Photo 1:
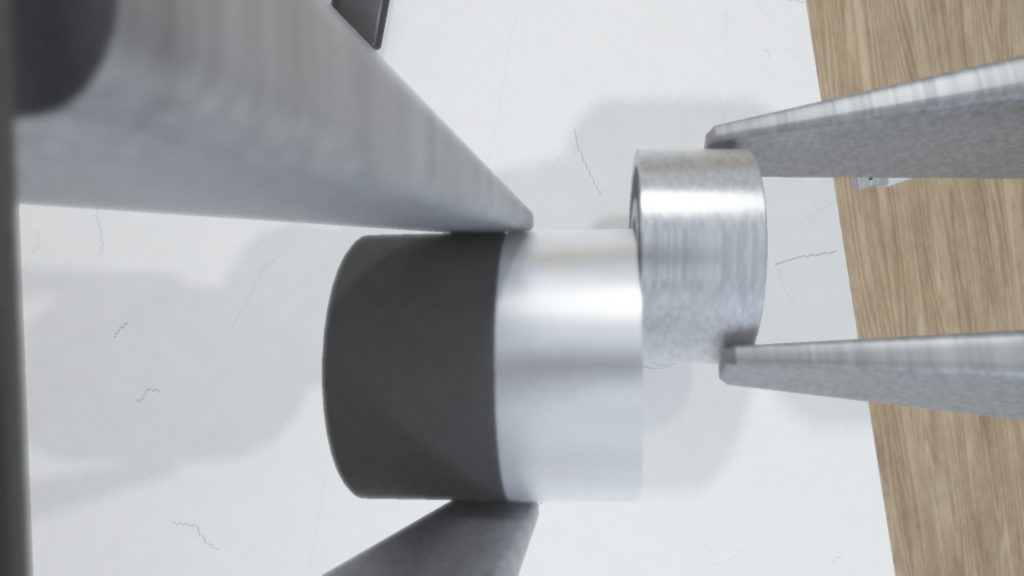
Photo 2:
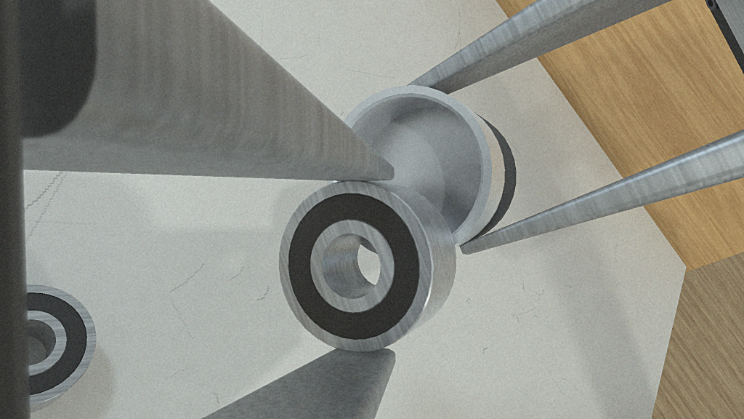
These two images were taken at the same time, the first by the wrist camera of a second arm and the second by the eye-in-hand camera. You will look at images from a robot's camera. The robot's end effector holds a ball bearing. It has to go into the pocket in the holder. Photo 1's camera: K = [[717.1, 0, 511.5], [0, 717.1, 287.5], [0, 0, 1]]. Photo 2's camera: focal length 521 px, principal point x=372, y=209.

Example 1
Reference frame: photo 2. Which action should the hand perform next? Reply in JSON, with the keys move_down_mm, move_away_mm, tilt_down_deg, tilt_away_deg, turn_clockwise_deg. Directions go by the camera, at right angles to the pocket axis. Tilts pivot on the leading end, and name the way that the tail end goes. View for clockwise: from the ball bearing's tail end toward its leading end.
{"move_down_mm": -21.0, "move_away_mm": -8.1, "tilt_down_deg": 2, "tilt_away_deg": -1, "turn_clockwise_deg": 0}
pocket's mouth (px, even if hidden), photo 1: x=633, y=363
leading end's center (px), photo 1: x=633, y=256
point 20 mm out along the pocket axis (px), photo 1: x=758, y=362
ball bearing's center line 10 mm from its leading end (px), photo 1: x=689, y=256
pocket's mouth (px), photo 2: x=403, y=173
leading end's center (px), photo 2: x=383, y=258
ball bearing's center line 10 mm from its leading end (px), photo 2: x=367, y=262
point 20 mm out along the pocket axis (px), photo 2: x=373, y=170
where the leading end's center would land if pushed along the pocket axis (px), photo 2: x=384, y=258
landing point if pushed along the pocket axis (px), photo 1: x=627, y=256
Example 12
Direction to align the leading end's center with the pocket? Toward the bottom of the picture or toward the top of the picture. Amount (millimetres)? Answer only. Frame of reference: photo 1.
18.6 mm down
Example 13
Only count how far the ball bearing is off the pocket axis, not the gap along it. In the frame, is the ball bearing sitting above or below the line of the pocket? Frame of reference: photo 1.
Above
